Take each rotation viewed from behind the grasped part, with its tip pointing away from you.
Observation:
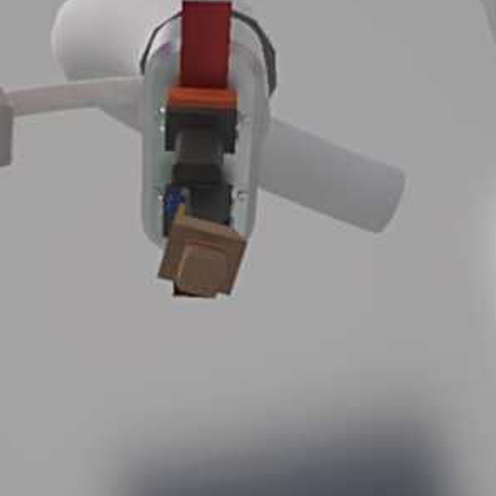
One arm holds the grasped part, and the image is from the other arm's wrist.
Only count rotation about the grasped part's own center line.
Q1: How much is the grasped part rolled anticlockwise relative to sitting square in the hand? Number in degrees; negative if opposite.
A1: +13

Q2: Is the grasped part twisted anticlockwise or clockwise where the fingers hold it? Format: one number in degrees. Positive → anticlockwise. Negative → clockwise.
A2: +13

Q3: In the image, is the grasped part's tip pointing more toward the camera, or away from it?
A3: toward
